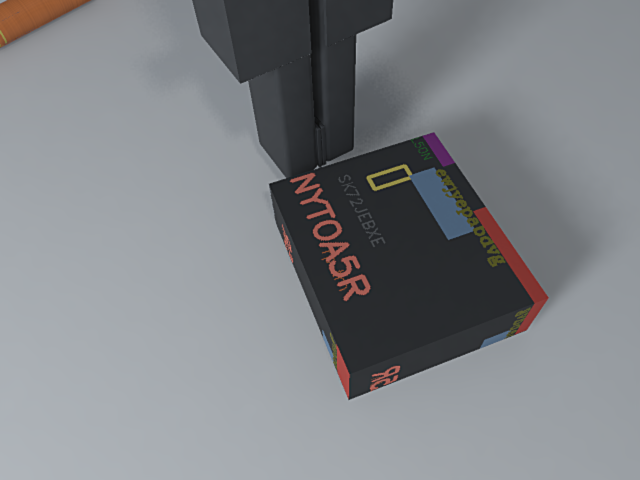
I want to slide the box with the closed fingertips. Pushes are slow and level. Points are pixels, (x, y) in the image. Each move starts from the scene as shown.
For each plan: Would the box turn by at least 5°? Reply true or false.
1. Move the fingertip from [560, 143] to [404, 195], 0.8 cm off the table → true
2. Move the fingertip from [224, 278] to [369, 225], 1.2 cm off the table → true
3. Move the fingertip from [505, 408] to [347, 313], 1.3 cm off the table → true
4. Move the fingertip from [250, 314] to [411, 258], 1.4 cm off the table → true
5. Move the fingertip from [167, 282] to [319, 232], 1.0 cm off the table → true
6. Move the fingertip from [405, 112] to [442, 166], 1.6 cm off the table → true
